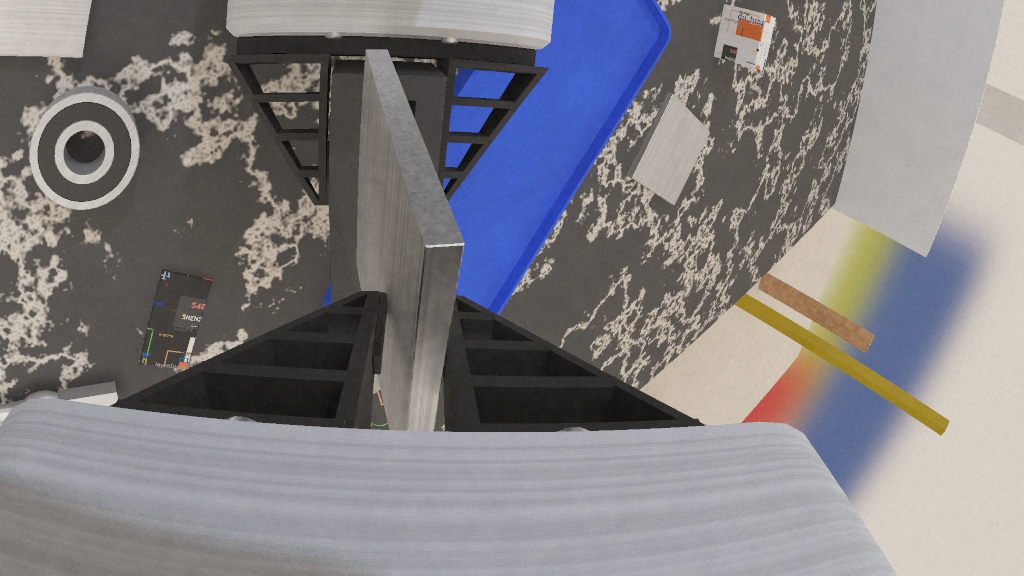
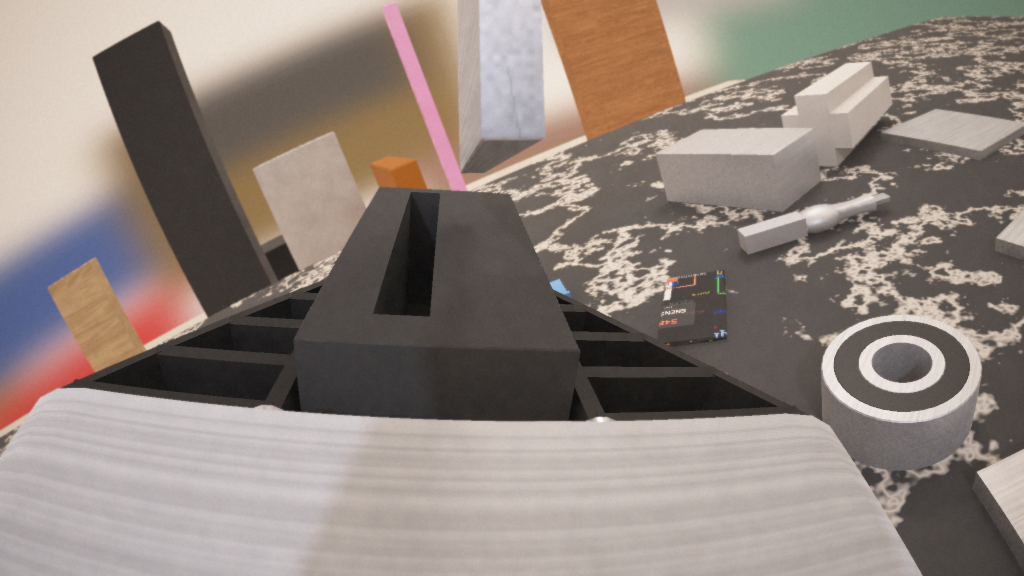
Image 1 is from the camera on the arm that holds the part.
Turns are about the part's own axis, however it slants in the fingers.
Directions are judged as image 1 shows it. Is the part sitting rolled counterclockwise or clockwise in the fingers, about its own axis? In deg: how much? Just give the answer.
2° clockwise
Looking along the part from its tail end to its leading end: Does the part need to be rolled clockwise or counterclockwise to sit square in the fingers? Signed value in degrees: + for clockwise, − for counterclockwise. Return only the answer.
-2
